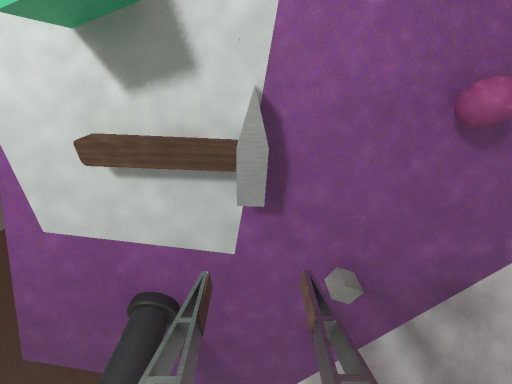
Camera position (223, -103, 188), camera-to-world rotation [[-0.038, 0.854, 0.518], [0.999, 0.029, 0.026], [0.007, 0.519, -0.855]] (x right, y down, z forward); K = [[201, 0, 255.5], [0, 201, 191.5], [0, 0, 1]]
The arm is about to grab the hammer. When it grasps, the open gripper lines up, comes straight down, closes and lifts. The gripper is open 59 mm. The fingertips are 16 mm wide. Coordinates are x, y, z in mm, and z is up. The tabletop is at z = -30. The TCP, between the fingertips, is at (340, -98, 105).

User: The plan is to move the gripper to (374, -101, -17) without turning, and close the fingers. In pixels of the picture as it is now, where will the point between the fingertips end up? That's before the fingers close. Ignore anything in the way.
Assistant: (252, 210)

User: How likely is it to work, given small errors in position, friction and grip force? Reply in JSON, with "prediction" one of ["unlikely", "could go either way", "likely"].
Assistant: {"prediction": "unlikely"}

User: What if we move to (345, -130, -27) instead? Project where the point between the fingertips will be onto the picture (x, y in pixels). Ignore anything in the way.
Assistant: (229, 185)

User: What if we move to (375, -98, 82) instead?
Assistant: (254, 281)
